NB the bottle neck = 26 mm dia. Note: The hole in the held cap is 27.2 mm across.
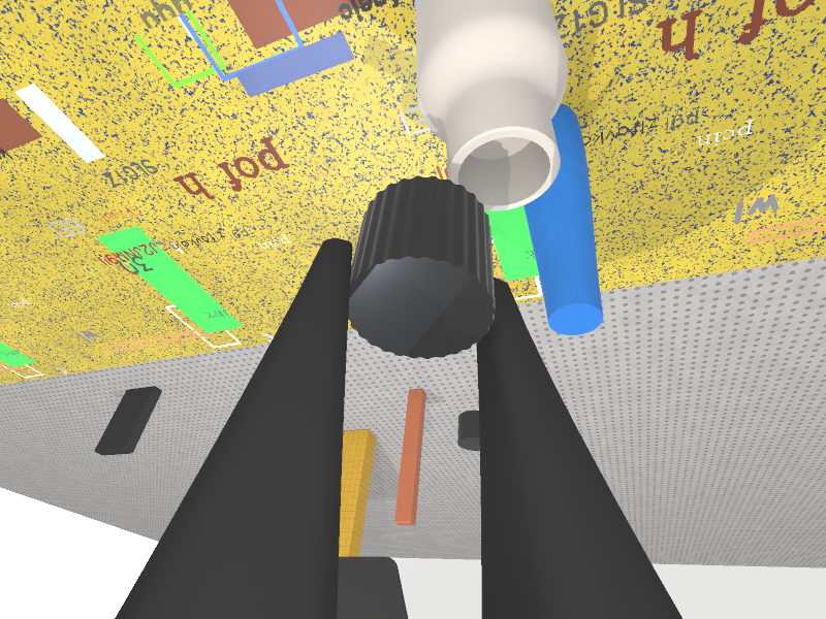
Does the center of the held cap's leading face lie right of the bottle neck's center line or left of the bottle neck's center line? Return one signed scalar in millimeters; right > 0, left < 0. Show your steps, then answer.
Leading end at [426, 232], bottle neck at [503, 174]
Gap along the axis ≈ 9.5 mm
Pushed straight on, it lands at [425, 202]
Its miss has a component of 80.5 px left
Scale that way ≈ 4.14 px/mm
Offset = 80.5 / 4.14 = 19.4 mm
Answer: -19.4
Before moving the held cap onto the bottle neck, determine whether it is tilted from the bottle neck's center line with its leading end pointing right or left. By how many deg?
Right, 3 deg
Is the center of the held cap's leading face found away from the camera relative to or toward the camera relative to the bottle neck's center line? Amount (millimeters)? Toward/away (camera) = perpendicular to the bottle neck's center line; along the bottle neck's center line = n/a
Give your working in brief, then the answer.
Leading end at [426, 232], bottle neck at [503, 174]
Gap along the axis ≈ 9.5 mm
Pushed straight on, it lands at [425, 202]
Its miss has a component of 19.2 px away from the camera
Scale that way ≈ 2.96 px/mm
Offset = 19.2 / 2.96 = 6.5 mm
Answer: Away, 6.5 mm
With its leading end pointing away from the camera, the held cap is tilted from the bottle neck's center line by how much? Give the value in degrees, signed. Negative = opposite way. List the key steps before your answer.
If it were straight, the held cap would be seen about 50° from end-on
It's seen about 38° from end-on
Its rear end leans 50 - 38 = 12° toward the camera, so its leading end points away from the camera
Answer: +12
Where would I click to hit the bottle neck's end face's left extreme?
[450, 180]
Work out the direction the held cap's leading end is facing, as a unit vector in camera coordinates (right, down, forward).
[0.07, -0.74, 0.67]
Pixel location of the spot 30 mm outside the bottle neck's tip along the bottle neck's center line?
[519, 280]
